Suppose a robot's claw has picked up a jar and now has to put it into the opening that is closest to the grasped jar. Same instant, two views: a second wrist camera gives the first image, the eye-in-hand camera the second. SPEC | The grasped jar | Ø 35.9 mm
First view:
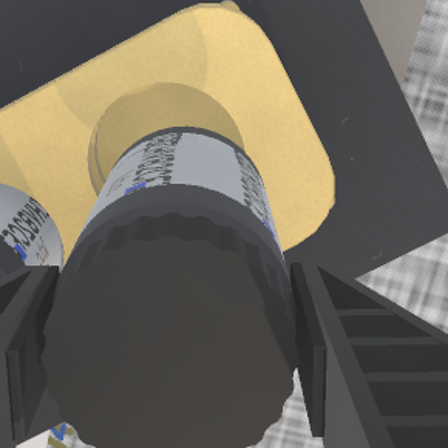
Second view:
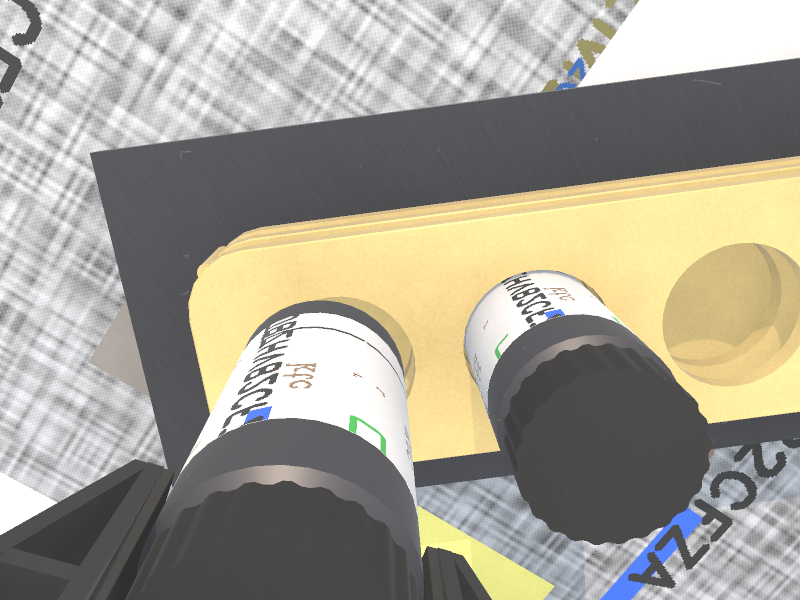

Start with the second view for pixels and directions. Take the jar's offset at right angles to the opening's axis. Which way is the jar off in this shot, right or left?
It's off to the left.
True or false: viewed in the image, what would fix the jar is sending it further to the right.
True
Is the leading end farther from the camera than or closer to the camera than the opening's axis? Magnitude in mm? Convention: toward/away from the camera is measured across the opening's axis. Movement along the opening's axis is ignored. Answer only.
closer, 6.4 mm
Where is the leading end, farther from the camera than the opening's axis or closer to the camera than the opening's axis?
closer
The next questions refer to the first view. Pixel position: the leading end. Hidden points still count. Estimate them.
[185, 205]
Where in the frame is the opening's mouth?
[166, 162]
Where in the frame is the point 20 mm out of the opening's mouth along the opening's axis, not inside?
[162, 179]
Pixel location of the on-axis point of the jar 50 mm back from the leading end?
[178, 276]
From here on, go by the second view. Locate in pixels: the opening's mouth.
[340, 368]
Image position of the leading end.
[322, 375]
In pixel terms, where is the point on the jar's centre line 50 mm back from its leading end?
[299, 498]
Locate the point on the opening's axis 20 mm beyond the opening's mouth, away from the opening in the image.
[336, 401]
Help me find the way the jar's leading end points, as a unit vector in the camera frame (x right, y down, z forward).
[-0.03, -0.28, 0.96]
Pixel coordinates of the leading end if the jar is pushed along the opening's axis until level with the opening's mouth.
[329, 342]
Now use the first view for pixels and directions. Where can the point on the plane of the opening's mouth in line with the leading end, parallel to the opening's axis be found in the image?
[187, 184]
